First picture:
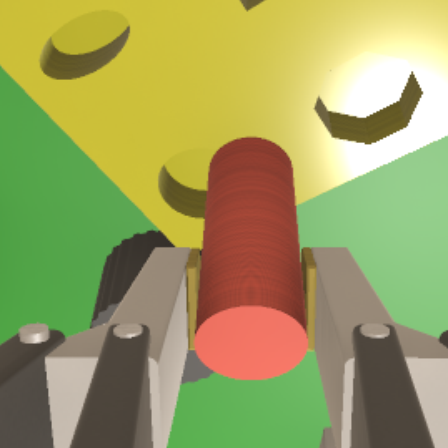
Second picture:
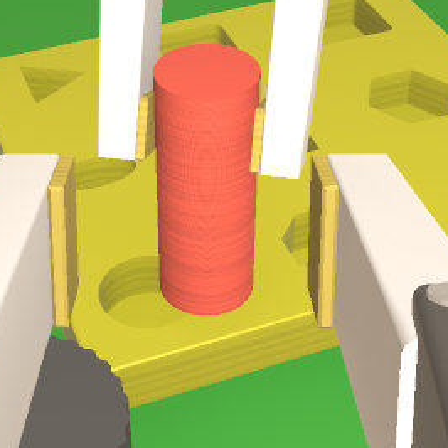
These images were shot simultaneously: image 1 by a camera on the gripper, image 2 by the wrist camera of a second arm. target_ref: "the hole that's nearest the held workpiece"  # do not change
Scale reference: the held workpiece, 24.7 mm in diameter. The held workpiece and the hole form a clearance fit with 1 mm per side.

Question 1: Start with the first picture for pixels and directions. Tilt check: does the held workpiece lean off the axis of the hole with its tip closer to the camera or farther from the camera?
Farther
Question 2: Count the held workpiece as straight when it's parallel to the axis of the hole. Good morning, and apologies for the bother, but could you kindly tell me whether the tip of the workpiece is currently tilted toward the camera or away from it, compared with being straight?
Away
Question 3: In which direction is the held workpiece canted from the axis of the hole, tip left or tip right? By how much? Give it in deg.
0°
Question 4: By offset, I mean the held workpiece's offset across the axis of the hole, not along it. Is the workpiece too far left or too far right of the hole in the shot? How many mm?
Right, 14.2 mm
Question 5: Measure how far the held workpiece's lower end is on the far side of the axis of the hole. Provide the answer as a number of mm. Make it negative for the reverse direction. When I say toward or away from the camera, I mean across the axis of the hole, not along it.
-5.7
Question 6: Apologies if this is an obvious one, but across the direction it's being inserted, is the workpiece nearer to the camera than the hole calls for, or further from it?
nearer
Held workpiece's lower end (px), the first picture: (250, 173)
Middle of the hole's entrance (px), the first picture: (202, 185)
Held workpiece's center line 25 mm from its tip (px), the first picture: (250, 227)
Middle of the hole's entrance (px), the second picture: (148, 290)
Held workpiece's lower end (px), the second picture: (206, 283)
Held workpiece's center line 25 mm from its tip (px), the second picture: (206, 209)
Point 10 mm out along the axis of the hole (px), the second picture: (147, 263)
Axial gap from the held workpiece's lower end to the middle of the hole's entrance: 0.7 mm
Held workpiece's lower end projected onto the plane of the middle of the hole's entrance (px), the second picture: (206, 284)
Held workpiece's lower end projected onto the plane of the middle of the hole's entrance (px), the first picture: (250, 171)
